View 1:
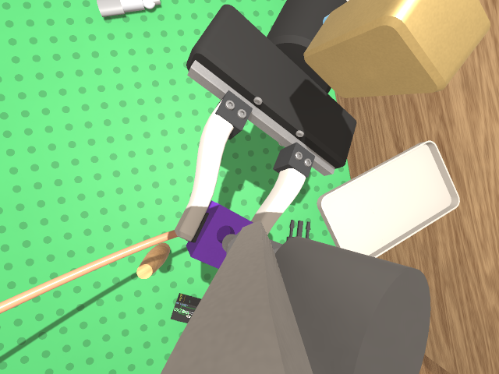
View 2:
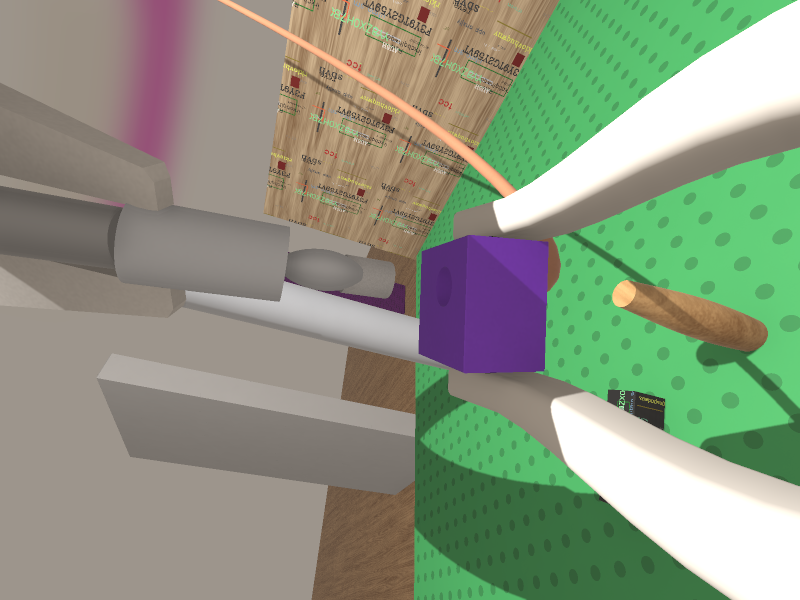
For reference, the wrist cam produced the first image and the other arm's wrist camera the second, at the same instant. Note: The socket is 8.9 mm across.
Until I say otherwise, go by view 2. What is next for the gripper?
Tilt the held part's tail end 5.6° toward the bottom of the picture and 3.7° away from the viewer, pivoting on its tip. Move the held part 0.8 mm toward the bottom of the picture and 1.1 mm toward the viewer. Then guide it straight in.
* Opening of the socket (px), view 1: (225,234)
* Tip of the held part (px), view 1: (231,243)
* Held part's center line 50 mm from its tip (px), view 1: (289,283)
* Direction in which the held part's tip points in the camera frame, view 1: [-0.33, 0.05, 0.94]
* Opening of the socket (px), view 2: (443,286)
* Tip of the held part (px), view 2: (389,280)
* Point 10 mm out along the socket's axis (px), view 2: (400,284)
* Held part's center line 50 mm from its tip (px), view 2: (111,237)
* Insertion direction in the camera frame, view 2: [0.96, 0.03, 0.28]
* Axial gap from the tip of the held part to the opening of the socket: 12.2 mm
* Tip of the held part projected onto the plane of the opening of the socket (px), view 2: (442,283)
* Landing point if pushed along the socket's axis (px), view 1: (223,236)
